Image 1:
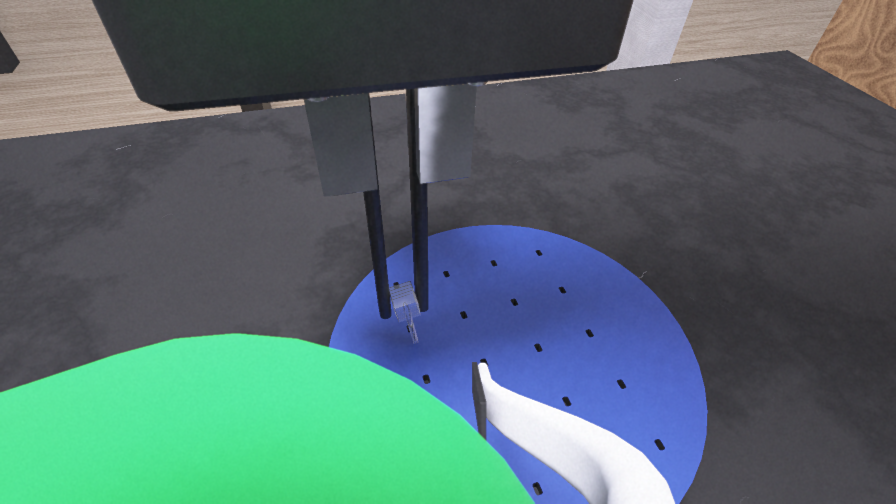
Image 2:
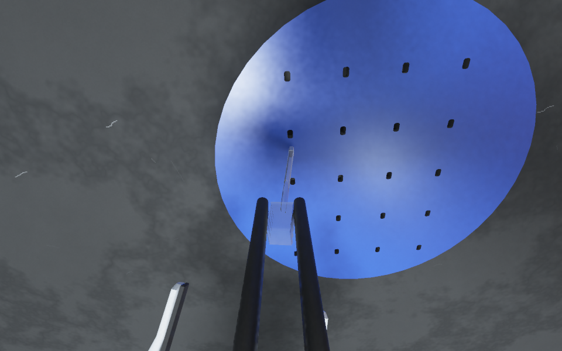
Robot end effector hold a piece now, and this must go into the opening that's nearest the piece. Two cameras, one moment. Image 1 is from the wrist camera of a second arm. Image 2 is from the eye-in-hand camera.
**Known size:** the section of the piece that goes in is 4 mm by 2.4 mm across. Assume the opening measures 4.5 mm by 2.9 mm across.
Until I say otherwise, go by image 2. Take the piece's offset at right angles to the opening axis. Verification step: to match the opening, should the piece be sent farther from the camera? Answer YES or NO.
NO
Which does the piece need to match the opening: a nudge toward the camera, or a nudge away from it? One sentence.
It needs a nudge toward the camera.
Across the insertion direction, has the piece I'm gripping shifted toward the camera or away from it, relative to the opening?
It has shifted away from the camera.
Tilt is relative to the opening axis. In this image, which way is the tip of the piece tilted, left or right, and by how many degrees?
Right, 8 degrees
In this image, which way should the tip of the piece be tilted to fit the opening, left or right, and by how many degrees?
Left, 8 degrees
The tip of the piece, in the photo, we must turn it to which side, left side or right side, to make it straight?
left
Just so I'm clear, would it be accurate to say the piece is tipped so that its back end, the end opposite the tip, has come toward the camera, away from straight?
No
